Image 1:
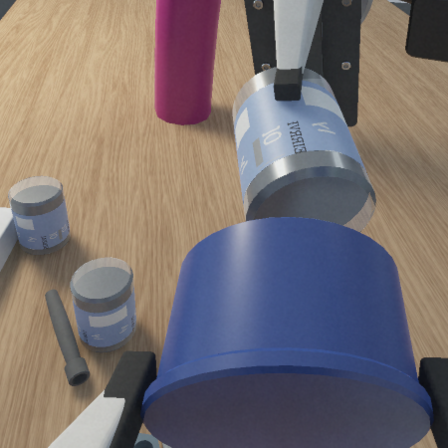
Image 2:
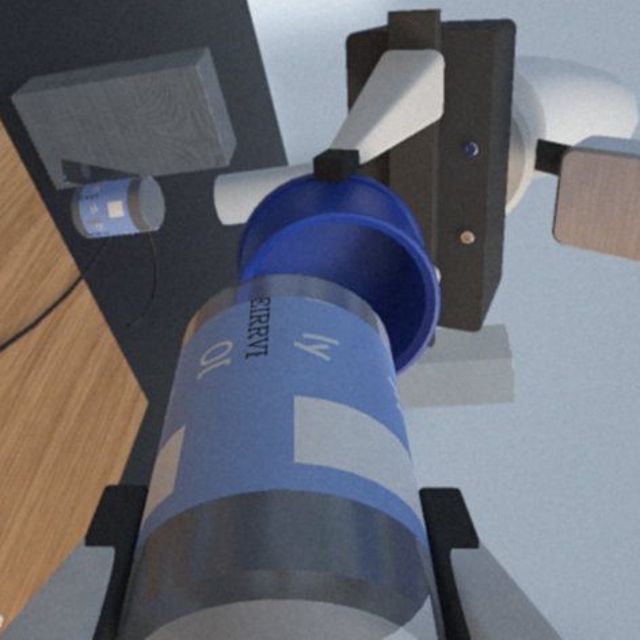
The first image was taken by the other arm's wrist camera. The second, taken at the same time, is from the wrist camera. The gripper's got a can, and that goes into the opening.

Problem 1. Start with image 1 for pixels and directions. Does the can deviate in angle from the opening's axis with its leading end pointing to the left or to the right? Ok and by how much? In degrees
10.2° right

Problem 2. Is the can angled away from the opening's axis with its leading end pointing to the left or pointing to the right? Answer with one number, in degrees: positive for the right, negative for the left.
10.2

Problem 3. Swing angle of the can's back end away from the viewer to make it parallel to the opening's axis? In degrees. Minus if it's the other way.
-0.7

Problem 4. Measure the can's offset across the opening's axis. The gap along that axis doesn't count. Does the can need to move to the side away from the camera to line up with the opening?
No

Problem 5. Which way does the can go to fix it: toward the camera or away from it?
Toward the camera, 12 mm.
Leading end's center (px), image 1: x=313, y=219
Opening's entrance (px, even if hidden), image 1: x=289, y=285
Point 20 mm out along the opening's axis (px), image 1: x=290, y=218
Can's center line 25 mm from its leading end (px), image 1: x=298, y=164
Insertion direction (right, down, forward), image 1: [-0.01, 0.67, -0.74]
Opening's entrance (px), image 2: x=337, y=309
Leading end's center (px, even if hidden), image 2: x=286, y=351
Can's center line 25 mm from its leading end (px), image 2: x=284, y=455
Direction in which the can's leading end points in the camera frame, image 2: [-0.01, -0.52, 0.86]
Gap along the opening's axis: 29 mm
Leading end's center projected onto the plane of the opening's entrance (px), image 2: x=286, y=286
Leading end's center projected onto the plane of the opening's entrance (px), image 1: x=316, y=311

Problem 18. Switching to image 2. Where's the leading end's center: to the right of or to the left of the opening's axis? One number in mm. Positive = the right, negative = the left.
-12

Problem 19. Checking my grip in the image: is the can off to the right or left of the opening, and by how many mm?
Left, 12 mm
